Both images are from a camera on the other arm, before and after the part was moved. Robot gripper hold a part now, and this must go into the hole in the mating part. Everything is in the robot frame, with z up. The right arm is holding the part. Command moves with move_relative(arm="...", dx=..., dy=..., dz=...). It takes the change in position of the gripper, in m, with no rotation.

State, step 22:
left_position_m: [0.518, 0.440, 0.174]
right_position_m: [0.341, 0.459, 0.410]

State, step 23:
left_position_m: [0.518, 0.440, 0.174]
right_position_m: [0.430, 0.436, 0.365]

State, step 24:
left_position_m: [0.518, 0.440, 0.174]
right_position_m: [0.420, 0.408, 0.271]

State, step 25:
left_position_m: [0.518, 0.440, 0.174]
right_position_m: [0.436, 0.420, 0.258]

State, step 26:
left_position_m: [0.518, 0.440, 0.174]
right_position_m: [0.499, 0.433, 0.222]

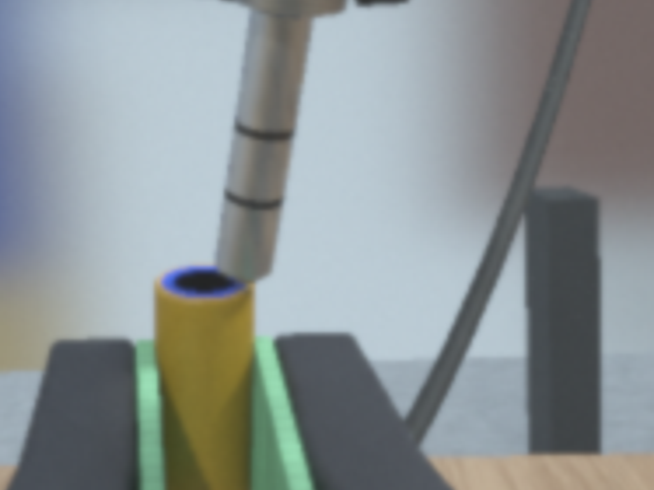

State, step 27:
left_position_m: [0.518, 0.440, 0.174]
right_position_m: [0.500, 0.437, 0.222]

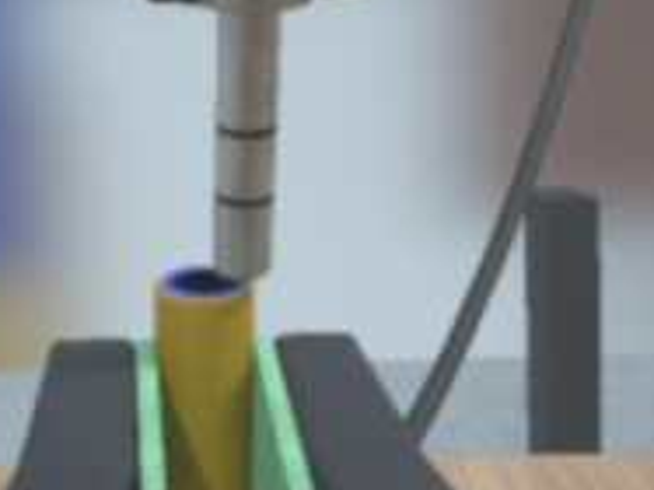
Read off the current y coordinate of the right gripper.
0.437 m
